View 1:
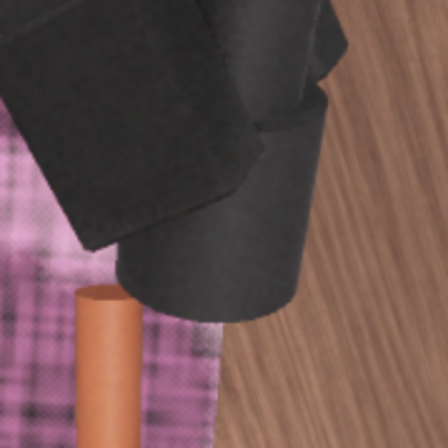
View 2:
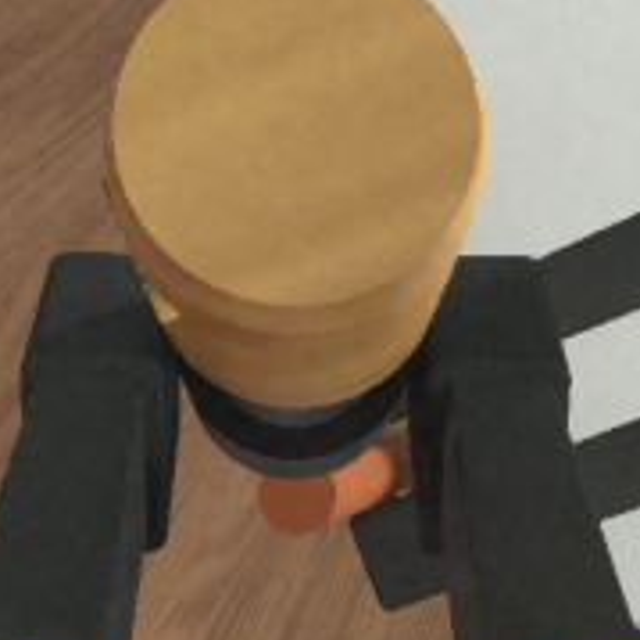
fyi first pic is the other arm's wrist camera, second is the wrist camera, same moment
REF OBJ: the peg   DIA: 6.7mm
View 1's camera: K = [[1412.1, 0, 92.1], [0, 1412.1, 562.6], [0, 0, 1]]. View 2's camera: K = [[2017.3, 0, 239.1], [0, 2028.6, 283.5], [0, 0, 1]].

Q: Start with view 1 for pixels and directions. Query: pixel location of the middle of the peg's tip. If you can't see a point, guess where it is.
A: (109, 292)

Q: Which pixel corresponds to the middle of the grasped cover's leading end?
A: (206, 277)

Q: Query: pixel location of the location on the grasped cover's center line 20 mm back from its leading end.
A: (230, 70)

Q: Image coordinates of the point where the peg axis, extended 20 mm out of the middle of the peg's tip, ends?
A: (110, 79)

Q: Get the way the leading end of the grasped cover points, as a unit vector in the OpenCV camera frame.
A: [-0.06, 0.76, 0.64]

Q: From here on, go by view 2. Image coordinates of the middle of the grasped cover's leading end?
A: (294, 373)

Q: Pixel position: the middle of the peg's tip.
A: (296, 494)

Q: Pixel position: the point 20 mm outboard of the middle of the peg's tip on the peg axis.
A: (235, 516)

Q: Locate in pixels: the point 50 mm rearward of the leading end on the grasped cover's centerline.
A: (295, 257)

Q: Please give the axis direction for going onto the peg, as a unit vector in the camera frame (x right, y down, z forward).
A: [0.25, 0.02, 0.97]

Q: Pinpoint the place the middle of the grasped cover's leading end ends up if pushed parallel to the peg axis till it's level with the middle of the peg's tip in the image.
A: (300, 372)

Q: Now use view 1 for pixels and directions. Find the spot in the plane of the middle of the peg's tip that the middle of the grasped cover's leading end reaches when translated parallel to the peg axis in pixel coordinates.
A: (205, 303)

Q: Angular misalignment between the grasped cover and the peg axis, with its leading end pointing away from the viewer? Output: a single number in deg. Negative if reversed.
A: 15

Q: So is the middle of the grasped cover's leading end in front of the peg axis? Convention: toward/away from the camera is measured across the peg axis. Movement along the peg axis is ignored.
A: yes

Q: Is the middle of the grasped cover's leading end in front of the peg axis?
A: yes

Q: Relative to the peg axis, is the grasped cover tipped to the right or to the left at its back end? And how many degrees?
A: right, 4°

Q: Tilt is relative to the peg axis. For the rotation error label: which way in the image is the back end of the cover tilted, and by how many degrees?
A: Right, 4°

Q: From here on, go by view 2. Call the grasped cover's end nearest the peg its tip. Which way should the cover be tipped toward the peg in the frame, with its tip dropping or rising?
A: rising

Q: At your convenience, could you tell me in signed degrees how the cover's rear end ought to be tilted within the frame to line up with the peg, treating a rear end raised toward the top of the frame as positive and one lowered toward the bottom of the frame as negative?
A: -9°
